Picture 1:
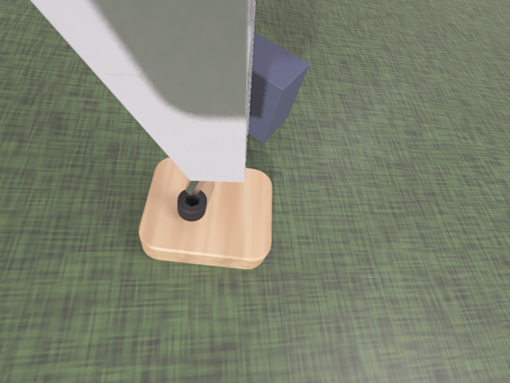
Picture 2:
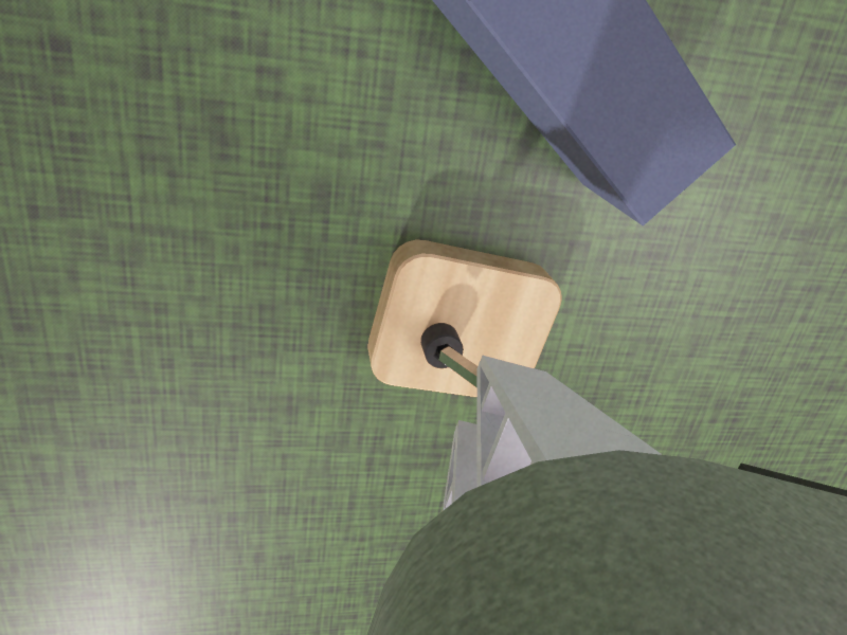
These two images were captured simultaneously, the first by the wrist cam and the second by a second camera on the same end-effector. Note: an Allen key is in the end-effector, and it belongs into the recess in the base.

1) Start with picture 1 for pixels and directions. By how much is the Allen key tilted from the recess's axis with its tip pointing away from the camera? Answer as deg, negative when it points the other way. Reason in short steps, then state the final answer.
Tip at (191, 190)
10 mm back along its center line: (202, 172)
If it were straight, that would be at (192, 174)
The difference has a component of 3.9 px away from the camera
At about 2.5 px/mm, that's 3.9 / 2.5 = 1.6 mm
Its back end leans asin(1.6 / 10) = 9° that way, so its tip points toward the camera
Answer: -9
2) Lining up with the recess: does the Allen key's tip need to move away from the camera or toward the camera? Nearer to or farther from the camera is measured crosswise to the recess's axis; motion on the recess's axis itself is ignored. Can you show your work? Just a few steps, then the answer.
Picture 1: tip at (191, 190), recess at (192, 199)
Picture 2: tip at (446, 355), recess at (444, 352)
Let g be the gap along the axis, d the offset away from picture 1's camera, and s the offset to the right in picture 1
s ≈ -0.7 mm
In picture 1 it looks 3.2 mm out along the axis: 0.5 g + 0.87 d + 0.01 s = 3.2
In picture 2 it looks 0.8 mm out along the axis: 0.55 g - 0.72 d + 0.41 s = 0.8
Solving: g = 3.9 mm, d = 1.5 mm
Answer: toward
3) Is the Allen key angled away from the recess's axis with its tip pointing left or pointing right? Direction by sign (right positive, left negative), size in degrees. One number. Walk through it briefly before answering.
Tip at (191, 190)
10 mm back along its center line: (202, 172)
If it were straight, that would be at (192, 174)
The difference has a component of 9.8 px right
At about 3.09 px/mm, that's 9.8 / 3.09 = 3.2 mm
Its back end leans asin(3.2 / 10) = 19° that way, so its tip points left
Answer: -19
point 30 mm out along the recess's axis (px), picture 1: (196, 146)
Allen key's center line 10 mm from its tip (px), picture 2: (467, 370)
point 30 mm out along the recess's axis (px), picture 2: (471, 420)
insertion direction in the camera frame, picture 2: [-0.17, -0.47, 0.87]
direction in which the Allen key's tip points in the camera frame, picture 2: [-0.49, -0.33, 0.81]
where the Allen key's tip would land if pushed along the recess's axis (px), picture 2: (443, 347)
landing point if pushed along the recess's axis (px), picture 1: (190, 195)
